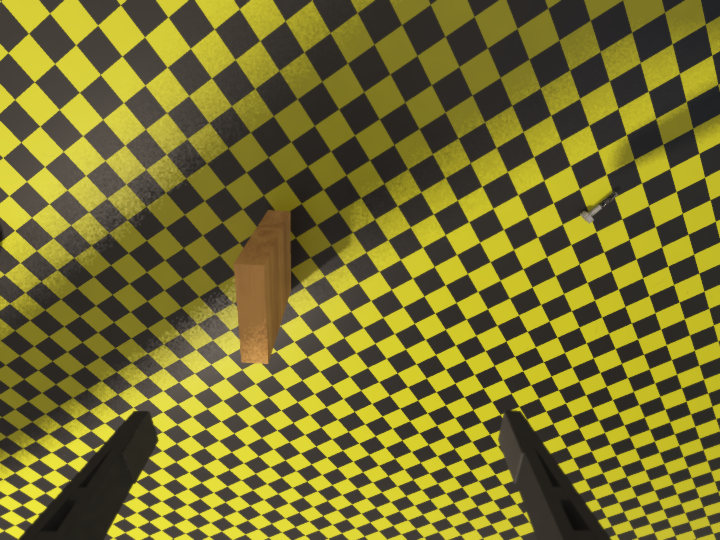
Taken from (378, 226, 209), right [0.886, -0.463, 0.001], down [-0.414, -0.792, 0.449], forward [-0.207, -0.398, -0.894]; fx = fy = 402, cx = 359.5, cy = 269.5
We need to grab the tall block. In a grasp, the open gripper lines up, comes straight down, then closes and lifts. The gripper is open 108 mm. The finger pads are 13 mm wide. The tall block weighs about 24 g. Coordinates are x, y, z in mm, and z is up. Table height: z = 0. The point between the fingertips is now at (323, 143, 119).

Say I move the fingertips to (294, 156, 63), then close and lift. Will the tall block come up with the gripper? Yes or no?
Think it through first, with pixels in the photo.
Open fingertips: (140, 327) and (386, 326)
Their height above the table: 63 mm
Way in: clear.
The fingers overlap it by 4 mm from their tips.
Width at the pads: 12 mm
Once gripped, the pads press on it head-on.
Weight: about 24 g
Center of mass: (268, 279), 8 mm horizontally from the middle of where it's gripped
The pads can hold that.
Answer: Yes

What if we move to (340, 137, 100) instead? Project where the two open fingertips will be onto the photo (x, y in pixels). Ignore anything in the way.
(226, 378) and (534, 377)

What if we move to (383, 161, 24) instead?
(318, 199) and (546, 199)

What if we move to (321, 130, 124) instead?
(168, 465) and (512, 465)

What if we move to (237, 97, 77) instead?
(118, 475) and (336, 474)

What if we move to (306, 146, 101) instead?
(134, 396) and (436, 396)

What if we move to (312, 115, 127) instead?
(173, 510) and (502, 509)

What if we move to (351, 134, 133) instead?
(231, 451) and (625, 450)

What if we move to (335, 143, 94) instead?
(211, 360) and (510, 360)
